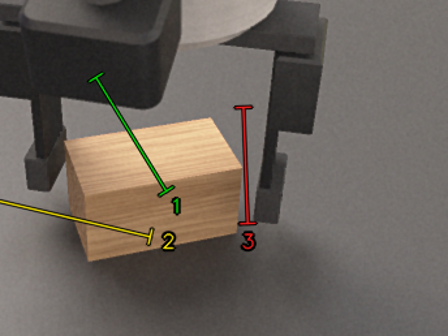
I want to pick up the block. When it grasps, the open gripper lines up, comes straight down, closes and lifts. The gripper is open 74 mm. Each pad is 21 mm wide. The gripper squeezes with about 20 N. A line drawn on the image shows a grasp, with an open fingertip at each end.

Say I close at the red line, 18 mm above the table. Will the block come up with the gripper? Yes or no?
No
